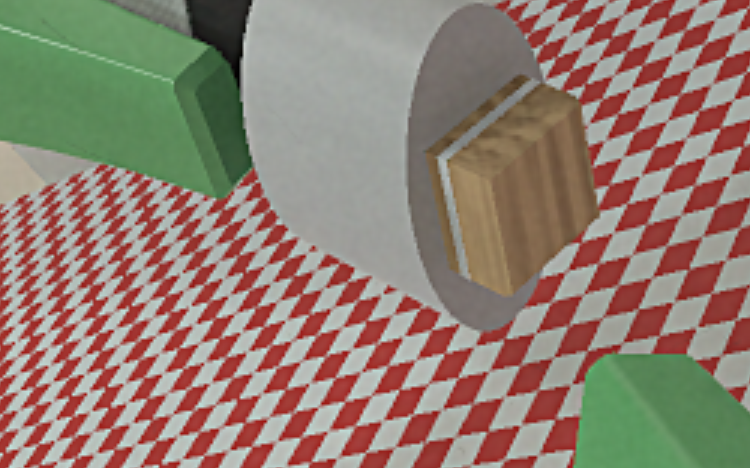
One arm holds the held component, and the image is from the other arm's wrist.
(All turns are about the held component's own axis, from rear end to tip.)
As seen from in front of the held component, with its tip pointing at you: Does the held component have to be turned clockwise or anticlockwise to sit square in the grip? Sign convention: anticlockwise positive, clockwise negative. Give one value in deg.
+7

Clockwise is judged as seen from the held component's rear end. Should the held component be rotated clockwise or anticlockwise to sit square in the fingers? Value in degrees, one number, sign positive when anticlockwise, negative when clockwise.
-7

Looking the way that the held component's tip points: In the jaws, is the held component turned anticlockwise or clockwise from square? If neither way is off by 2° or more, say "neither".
Anticlockwise

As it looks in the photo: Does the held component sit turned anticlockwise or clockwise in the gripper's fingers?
Clockwise
